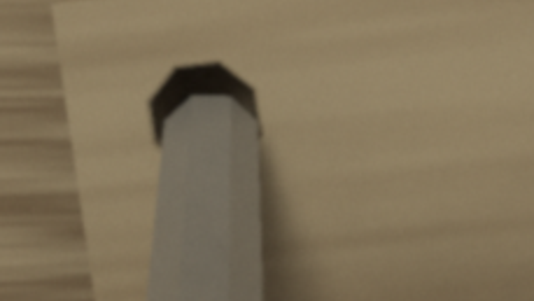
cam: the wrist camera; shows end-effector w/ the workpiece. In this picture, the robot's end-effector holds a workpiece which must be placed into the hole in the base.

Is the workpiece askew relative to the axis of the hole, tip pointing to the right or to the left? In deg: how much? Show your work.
Tip at (210, 139)
30 mm back along its center line: (206, 272)
If it were straight, that would be at (175, 219)
The difference has a component of 29.4 px to the right
At about 10.9 px/mm, that's 29.4 / 10.9 = 2.7 mm
Its back end leans asin(2.7 / 30) = 5° that way, so its tip points to the left
Answer: left, 5 degrees

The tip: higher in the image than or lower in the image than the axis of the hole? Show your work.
Tip at (210, 139), hole at (204, 118)
Gap along the axis ≈ 2.2 mm
Pushed straight in, it lands at (213, 134)
Its miss has a component of 16.2 px toward the bottom of the picture
Scale that way ≈ 8.96 px/mm
Offset = 16.2 / 8.96 = 1.8 mm
Answer: lower

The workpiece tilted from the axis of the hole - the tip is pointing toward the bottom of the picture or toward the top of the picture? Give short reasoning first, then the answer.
Tip at (210, 139)
30 mm back along its center line: (206, 272)
If it were straight, that would be at (175, 219)
The difference has a component of 54.2 px toward the bottom of the picture
At about 10.65 px/mm, that's 54.2 / 10.65 = 5.1 mm
Its back end leans asin(5.1 / 30) = 10° that way, so its tip points toward the top of the picture
Answer: up

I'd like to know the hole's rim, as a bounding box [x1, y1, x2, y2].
[150, 64, 258, 170]

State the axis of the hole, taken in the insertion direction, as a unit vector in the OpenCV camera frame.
[0.10, -0.12, 0.99]

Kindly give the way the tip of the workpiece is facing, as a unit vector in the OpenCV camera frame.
[0.01, -0.28, 0.96]

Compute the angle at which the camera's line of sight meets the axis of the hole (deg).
15 degrees
